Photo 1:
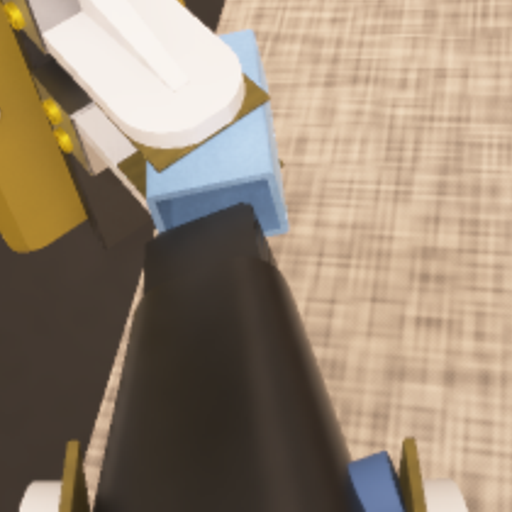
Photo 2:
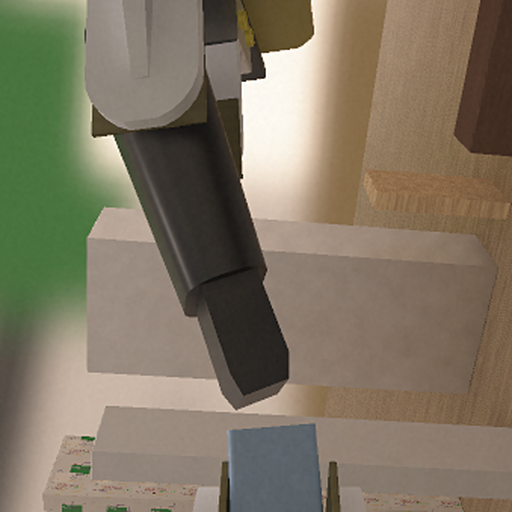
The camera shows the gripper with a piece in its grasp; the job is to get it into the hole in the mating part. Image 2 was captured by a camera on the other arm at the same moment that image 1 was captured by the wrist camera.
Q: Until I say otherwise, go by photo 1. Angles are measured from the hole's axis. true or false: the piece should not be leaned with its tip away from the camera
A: true
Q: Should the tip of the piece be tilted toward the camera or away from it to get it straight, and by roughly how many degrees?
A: Toward the camera, 17°
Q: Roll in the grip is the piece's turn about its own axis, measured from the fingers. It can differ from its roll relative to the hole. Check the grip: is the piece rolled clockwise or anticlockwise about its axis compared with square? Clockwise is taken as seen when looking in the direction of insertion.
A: anticlockwise
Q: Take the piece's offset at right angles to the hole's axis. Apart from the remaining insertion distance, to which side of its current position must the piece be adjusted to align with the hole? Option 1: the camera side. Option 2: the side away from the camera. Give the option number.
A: 2
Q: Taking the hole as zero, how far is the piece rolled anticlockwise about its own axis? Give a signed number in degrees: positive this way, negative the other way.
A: 7
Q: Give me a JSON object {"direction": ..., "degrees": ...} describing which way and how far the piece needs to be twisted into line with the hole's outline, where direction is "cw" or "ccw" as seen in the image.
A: {"direction": "cw", "degrees": 7}
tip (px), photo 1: (210, 239)
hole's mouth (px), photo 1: (219, 215)
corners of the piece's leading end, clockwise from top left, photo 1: (160, 232), (240, 202), (259, 247), (180, 276)
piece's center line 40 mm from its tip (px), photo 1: (224, 449)
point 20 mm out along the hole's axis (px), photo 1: (228, 332)
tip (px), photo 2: (261, 395)
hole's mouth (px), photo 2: (269, 429)
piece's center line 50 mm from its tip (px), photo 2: (173, 145)
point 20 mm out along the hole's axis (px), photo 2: (262, 305)
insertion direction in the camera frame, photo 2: [0.07, 0.89, -0.44]
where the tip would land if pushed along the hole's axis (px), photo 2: (263, 429)
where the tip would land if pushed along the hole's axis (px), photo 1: (208, 212)
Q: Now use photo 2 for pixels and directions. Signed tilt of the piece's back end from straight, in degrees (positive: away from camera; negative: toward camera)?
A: +3°
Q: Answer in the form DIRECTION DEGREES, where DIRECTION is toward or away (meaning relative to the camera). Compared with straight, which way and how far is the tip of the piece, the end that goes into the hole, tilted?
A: toward 3
